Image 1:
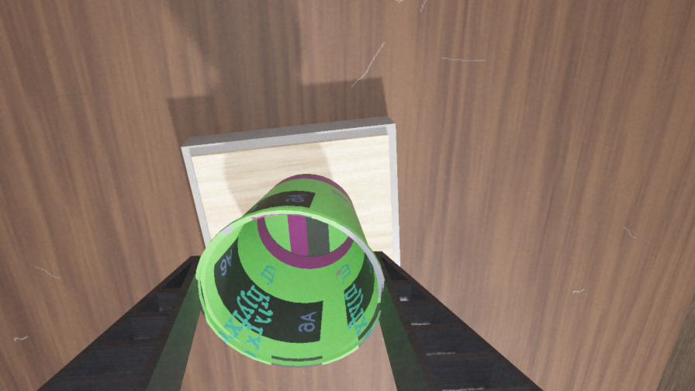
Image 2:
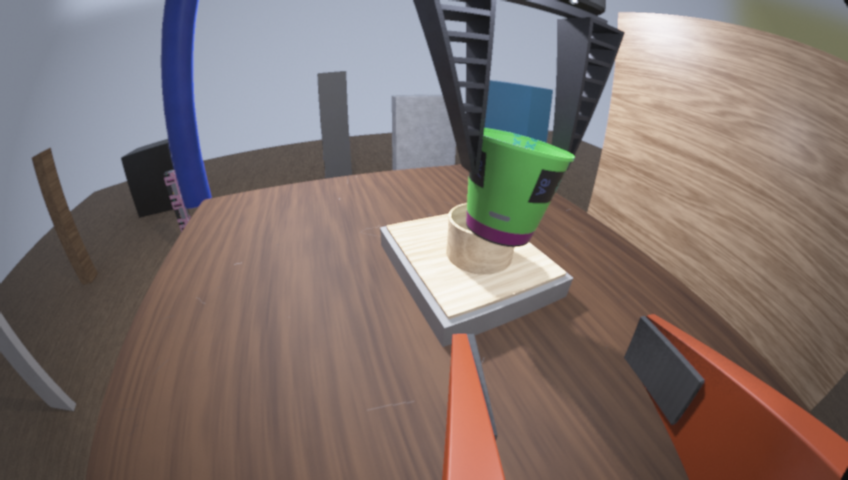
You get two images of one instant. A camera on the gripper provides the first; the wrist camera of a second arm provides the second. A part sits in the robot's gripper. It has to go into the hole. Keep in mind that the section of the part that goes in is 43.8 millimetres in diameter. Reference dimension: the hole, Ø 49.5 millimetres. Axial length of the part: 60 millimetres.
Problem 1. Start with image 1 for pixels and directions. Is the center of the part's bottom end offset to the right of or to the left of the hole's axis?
Right

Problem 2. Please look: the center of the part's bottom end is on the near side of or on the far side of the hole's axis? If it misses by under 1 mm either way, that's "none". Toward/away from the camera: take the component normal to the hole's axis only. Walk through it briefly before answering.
Image 1: leading end at (309, 217), hole at (302, 258)
Image 2: leading end at (498, 230), hole at (484, 217)
Let g be the gap along the axis, d the offset away from image 1's camera, and s the offset to the right in image 1
s ≈ 4.7 mm
In image 1 it looks -19.1 mm out along the axis: 0.52 g + 0.85 d - 0.02 s = -19.1
In image 2 it looks -6.9 mm out along the axis: 0.89 g + 0.37 d - 0.26 s = -6.9
Solving: g = 3.9 mm, d = -24.8 mm
=> Near side

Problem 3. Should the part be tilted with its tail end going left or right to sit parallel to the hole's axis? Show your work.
Leading end at (309, 217)
50 mm back along its center line: (294, 278)
If it were straight, that would be at (315, 277)
The difference has a component of 20.6 px left
At about 2.76 px/mm, that's 20.6 / 2.76 = 7.5 mm
Its tail end leans asin(7.5 / 50) = 9° that way, so its leading end points right
=> Right
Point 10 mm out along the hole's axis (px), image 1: (303, 269)
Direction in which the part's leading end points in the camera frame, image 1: [0.02, -0.40, 0.91]
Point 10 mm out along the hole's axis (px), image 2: (485, 205)
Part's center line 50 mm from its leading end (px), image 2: (518, 156)
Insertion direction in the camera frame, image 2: [-0.01, 0.85, 0.52]
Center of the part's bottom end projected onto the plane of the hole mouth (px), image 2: (497, 235)
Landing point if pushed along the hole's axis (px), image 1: (308, 213)
